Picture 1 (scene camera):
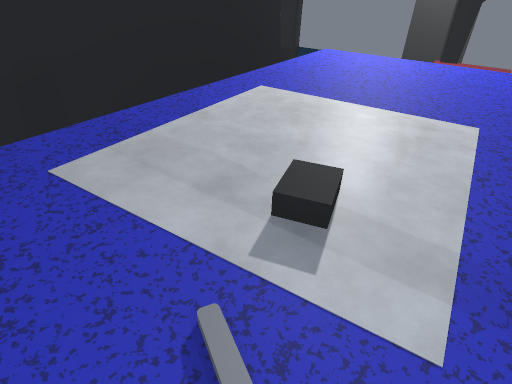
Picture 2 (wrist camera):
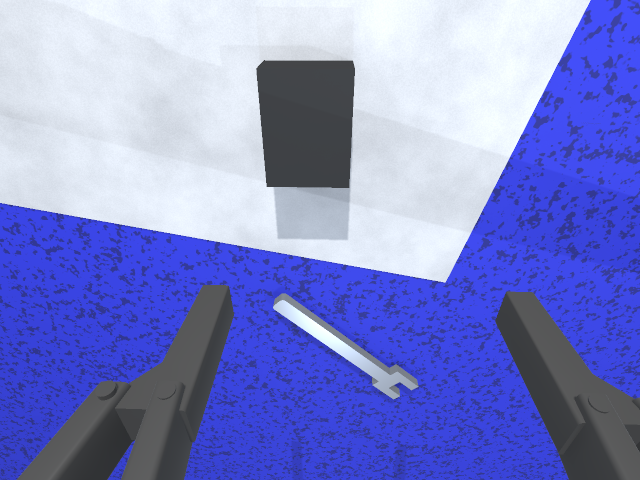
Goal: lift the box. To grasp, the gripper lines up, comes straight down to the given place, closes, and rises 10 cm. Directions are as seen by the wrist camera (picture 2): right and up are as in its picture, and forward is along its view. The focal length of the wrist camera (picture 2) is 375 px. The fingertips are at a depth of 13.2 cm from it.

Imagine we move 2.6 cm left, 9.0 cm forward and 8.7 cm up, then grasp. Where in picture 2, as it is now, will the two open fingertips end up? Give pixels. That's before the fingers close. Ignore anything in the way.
[223, 129] and [381, 131]

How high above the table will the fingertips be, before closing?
2.0 cm

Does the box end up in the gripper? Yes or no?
Yes

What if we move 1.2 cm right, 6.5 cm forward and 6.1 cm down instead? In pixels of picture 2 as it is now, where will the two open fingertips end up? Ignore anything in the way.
[282, 397] and [462, 402]

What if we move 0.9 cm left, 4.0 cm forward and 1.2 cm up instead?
[232, 261] and [438, 266]

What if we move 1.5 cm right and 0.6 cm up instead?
[274, 285] and [543, 291]
